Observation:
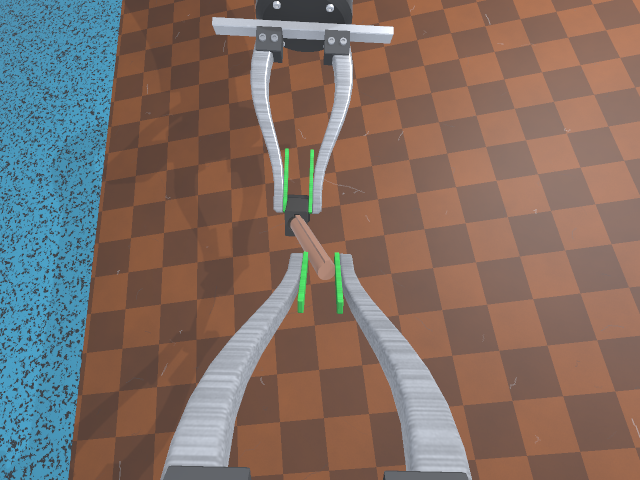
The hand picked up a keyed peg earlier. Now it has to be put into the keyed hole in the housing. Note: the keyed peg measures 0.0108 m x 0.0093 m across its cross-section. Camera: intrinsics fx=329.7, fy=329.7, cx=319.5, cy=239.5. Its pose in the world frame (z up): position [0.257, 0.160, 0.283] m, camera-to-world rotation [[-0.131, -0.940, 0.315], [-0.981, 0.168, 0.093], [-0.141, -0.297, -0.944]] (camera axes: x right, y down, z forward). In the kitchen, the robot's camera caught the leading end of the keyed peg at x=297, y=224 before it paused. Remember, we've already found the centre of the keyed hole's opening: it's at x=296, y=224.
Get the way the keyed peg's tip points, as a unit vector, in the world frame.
[0.72, 0.31, -0.62]
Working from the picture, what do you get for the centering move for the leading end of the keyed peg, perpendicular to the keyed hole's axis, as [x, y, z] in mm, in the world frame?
[-0.7, 1.4, -0.7]
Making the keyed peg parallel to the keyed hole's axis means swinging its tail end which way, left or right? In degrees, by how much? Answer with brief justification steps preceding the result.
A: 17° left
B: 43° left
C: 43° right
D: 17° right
Tip at x=297, y=224
50 mm back along its center line: x=323, y=266
If it were straight, that would be at x=292, y=266
The difference has a component of 30.7 px right
At about 2.07 px/mm, that's 30.7 / 2.07 = 14.8 mm
Its tail end leans asin(14.8 / 50) = 17° that way, so its tip points left
=> A
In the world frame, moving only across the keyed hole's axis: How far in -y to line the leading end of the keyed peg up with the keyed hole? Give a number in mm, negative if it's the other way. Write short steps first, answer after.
Move right ≈ -1.0 mm, along [-0.22, -0.94, -0.25]
Move away from the camera ≈ 1.4 mm, along [-0.68, 0.33, -0.66]
y: -1.0 × -0.94 + 1.4 × 0.33 = 1.4 mm
=> -1.4
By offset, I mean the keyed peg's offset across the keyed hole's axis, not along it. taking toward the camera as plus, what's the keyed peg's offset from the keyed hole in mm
+1.4 mm
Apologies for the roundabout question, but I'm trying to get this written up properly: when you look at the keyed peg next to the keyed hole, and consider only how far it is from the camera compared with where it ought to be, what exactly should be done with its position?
Move it farther from the camera
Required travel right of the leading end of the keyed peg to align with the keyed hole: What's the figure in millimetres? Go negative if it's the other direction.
-1.0
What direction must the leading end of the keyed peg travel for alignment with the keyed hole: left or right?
left
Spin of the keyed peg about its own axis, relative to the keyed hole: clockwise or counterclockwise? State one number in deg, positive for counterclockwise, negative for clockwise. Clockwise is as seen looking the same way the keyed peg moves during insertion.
+2
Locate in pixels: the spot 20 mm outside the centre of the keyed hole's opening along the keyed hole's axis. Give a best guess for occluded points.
x=294, y=238
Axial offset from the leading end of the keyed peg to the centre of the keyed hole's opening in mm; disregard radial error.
3.0 mm
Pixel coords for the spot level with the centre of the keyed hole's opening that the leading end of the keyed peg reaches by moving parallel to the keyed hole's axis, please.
x=297, y=222
